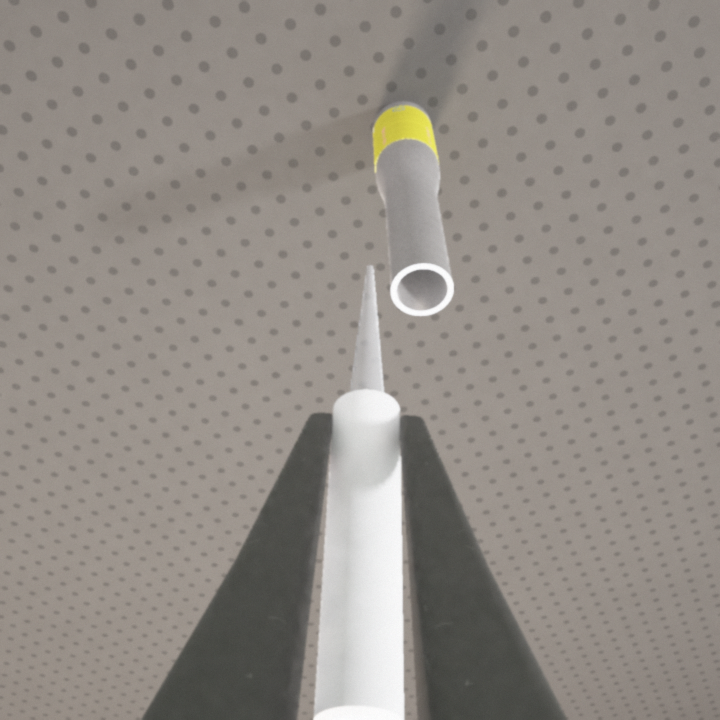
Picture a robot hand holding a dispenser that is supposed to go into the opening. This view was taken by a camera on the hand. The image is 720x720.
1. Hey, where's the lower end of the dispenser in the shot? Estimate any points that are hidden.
(369, 267)
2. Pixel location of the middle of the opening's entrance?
(422, 290)
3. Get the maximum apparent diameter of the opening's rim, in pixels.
52
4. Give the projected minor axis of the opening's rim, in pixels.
43
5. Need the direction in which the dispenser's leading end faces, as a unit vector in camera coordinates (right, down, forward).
[0.02, -0.73, 0.69]
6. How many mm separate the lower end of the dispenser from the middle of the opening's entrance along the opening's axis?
3.8 mm
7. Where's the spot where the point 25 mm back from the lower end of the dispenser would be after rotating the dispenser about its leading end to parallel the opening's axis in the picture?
(372, 329)
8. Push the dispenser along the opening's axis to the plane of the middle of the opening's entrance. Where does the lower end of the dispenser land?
(369, 259)
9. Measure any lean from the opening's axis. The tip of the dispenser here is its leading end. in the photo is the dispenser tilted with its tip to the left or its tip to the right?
right
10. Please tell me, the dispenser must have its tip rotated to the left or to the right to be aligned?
To the left.
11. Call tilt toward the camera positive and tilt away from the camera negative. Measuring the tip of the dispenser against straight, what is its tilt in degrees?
+7°
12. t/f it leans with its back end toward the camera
false
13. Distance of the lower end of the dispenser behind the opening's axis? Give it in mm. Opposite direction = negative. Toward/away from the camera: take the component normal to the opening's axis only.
-10.8
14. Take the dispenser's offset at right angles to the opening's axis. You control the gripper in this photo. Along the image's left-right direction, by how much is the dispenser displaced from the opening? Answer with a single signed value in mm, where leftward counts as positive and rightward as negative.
+12.6 mm
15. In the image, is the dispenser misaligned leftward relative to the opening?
Yes
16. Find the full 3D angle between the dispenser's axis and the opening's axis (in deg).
7
